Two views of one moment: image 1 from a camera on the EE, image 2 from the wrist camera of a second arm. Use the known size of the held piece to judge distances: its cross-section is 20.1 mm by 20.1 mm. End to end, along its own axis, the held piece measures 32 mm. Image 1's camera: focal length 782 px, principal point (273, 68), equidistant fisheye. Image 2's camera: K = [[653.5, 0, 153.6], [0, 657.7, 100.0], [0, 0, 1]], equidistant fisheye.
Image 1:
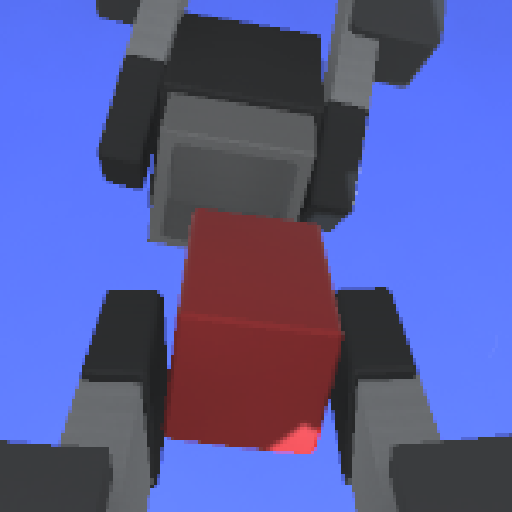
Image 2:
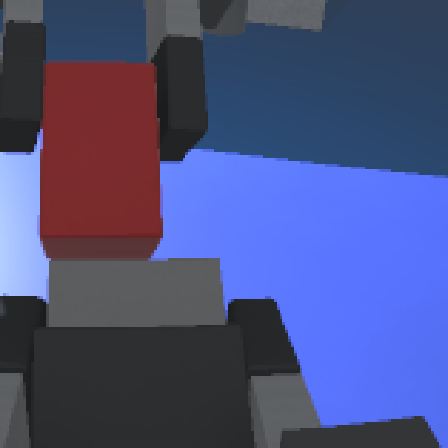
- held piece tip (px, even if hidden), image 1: (248, 271)
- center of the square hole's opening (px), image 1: (227, 201)
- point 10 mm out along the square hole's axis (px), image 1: (222, 242)
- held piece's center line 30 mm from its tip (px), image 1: (249, 383)
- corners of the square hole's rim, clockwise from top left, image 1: (172, 142), (299, 163), (276, 254), (160, 236)
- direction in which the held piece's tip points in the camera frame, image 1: [-0.03, -0.23, 0.97]
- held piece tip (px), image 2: (100, 250)
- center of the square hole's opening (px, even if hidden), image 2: (131, 293)
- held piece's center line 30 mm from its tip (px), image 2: (98, 93)
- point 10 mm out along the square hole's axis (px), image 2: (128, 239)
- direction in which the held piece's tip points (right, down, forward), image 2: [0.04, 0.91, -0.41]
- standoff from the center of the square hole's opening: 11 mm
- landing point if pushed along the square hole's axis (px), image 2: (101, 306)
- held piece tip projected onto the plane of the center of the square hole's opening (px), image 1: (251, 227)

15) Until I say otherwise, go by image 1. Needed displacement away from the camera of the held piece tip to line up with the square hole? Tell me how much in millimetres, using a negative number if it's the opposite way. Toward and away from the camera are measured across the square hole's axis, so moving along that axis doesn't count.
-5

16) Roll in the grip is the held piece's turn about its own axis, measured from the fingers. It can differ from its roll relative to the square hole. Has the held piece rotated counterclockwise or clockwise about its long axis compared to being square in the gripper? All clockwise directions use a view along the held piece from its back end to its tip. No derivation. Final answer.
clockwise

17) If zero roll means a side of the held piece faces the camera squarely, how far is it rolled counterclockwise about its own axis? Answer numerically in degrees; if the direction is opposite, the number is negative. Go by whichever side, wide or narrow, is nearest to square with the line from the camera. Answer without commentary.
-9

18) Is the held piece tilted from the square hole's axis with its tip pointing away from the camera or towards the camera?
away

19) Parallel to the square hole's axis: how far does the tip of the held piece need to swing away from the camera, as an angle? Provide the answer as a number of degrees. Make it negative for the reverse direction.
-17

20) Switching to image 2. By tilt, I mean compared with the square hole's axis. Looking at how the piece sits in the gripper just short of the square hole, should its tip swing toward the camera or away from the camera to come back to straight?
Its tip should swing 17° toward the camera.

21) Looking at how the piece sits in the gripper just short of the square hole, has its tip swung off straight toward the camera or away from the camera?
Its tip has swung 17° away from the camera.

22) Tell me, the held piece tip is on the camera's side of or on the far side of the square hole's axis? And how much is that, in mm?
far side, 5 mm
